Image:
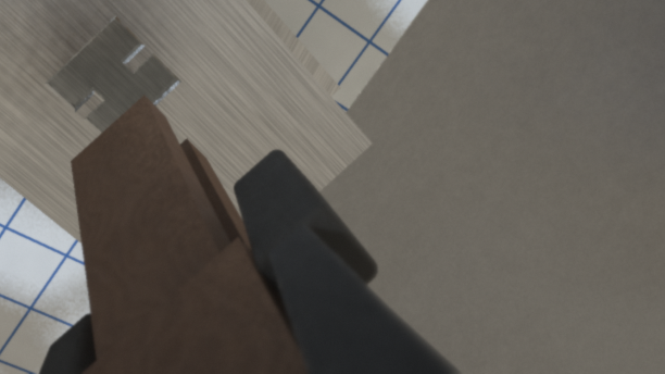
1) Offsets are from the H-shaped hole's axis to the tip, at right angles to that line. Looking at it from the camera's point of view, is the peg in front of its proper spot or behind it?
behind
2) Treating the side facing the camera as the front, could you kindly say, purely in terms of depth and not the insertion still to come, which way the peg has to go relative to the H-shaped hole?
Toward the front
